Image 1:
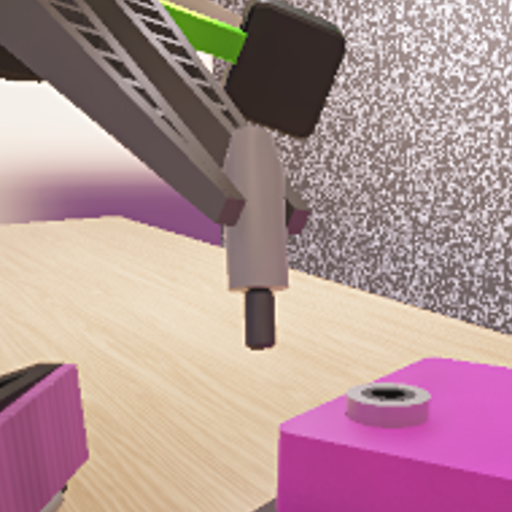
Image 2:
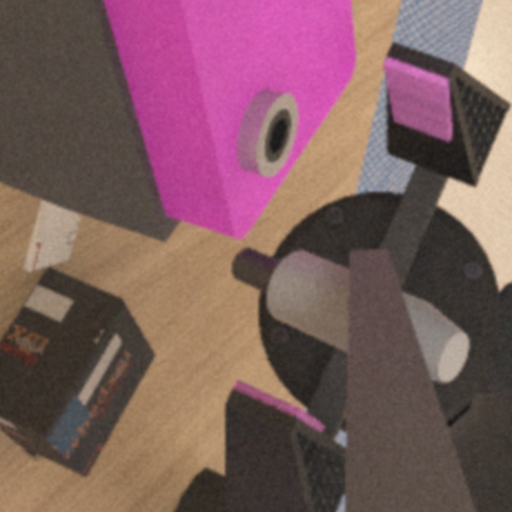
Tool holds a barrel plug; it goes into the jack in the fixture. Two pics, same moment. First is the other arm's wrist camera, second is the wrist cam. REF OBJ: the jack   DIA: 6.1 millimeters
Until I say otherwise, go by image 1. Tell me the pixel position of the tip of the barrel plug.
(261, 349)
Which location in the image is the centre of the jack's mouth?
(388, 393)
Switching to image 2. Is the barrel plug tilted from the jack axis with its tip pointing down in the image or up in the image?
Up
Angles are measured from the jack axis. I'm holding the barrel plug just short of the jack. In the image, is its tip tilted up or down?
Up
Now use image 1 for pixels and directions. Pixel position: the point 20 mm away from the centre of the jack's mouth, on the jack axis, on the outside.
(394, 280)
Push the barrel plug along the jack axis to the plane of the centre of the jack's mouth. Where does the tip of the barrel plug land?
(260, 377)
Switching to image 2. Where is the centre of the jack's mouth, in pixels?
(278, 135)
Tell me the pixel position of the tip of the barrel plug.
(240, 262)
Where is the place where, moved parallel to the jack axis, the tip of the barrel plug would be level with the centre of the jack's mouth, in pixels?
(211, 252)
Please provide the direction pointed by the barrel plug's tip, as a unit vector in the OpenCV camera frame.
[-0.75, -0.27, 0.60]
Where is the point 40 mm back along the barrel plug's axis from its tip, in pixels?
(449, 355)
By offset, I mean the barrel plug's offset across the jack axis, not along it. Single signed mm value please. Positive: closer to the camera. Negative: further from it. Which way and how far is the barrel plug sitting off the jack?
11.7
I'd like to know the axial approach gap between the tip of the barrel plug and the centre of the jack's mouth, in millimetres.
5.4 mm
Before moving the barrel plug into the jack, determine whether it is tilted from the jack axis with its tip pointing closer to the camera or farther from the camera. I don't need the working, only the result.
Farther
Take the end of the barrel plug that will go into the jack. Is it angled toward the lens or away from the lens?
Away from the lens
